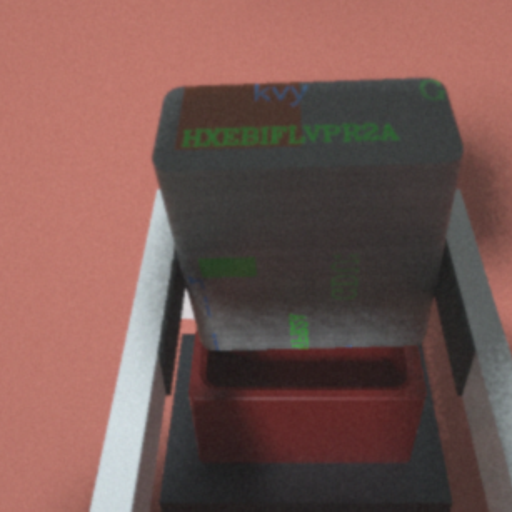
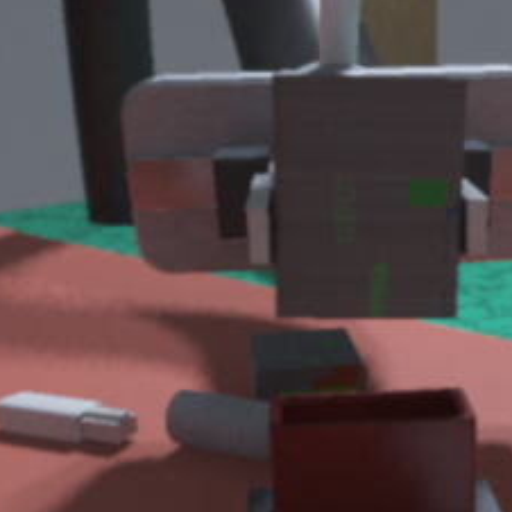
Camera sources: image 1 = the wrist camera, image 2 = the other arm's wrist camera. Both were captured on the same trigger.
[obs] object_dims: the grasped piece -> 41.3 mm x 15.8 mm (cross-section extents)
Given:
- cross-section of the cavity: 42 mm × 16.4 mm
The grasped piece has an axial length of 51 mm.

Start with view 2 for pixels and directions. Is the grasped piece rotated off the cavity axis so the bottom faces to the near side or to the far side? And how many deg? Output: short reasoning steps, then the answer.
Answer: If it were straight, the grasped piece would be seen about 75° from end-on
It's seen about 80° from end-on
Its tail end leans 80 - 75 = 5° to the far side, so its bottom points to the near side
Answer: 5° to the near side
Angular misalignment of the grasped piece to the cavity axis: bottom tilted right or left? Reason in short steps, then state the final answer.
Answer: Bottom at (365, 313)
50 mm back along its center line: (368, 81)
If it were straight, that would be at (358, 81)
The difference has a component of 9.9 px right
At about 4.69 px/mm, that's 9.9 / 4.69 = 2.1 mm
Its tail end leans asin(2.1 / 50) = 2° that way, so its bottom points left
Answer: left
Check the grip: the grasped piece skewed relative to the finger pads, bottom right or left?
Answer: left
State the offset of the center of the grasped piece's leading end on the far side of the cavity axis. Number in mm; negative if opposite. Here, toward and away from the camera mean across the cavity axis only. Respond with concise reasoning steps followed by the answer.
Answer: View 2: bottom at (365, 313), cavity at (370, 406)
View 1: bottom at (311, 304), cavity at (305, 343)
Let g be the gap along the axis, d the offset away from view 2's camera, and s the offset to the right in view 2
s ≈ -0.6 mm
In view 2 it looks 21.6 mm out along the axis: 0.94 g + 0.34 d = 21.6
In view 1 it looks 6.6 mm out along the axis: 0.49 g - 0.87 d - 0.02 s = 6.6
Solving: g = 21.4 mm, d = 4.5 mm
Answer: 4.5
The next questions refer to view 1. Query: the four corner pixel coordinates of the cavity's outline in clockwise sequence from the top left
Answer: (211, 307), (398, 307), (411, 383), (203, 383)
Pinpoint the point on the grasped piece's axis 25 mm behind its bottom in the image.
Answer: (308, 228)
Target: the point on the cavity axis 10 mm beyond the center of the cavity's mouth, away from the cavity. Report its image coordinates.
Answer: (307, 316)
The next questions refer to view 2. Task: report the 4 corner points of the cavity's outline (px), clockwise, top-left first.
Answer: (281, 398), (453, 390), (463, 414), (280, 423)
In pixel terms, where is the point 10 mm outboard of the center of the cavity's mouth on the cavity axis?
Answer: (369, 365)
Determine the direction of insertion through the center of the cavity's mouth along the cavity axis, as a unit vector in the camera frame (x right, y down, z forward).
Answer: [0.02, 0.91, 0.41]
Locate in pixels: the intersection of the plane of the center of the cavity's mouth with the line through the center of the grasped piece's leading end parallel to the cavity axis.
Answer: (367, 400)
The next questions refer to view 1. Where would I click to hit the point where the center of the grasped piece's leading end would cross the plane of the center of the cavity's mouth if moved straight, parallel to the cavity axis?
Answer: (308, 364)
